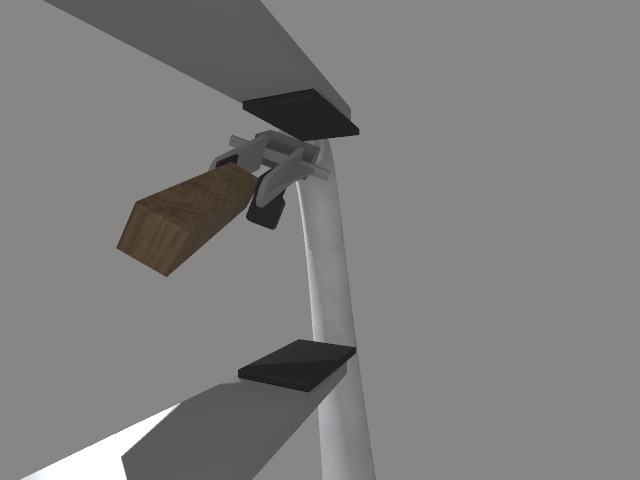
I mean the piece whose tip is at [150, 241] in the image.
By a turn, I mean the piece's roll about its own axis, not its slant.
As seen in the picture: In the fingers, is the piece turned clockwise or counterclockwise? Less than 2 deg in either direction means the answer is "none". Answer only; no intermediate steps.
clockwise
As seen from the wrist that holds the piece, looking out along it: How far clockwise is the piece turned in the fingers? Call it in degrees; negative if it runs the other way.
-13
